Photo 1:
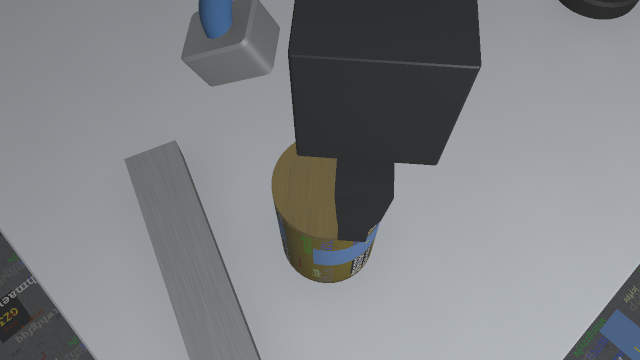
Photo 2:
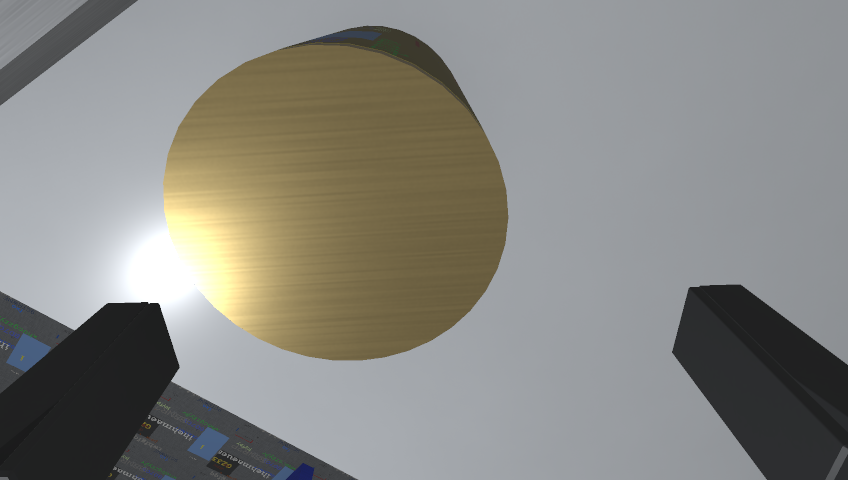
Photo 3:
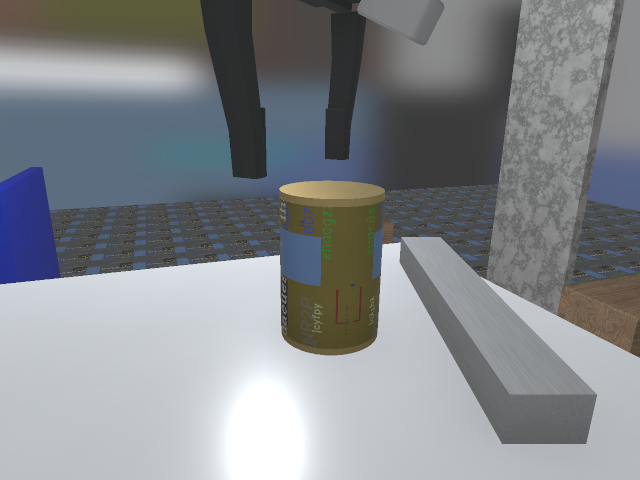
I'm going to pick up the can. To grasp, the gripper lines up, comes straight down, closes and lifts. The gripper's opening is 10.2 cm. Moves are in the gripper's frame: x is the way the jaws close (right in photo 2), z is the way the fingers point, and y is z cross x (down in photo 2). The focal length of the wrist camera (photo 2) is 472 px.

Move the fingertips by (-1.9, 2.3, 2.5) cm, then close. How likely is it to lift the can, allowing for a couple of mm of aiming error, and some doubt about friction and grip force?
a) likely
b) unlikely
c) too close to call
b

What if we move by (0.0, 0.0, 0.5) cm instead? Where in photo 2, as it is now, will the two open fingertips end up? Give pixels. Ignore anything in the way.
(182, 320) and (666, 306)

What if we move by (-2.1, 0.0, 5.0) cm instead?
(177, 233) and (523, 222)

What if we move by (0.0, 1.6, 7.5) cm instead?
(280, 242) and (564, 233)
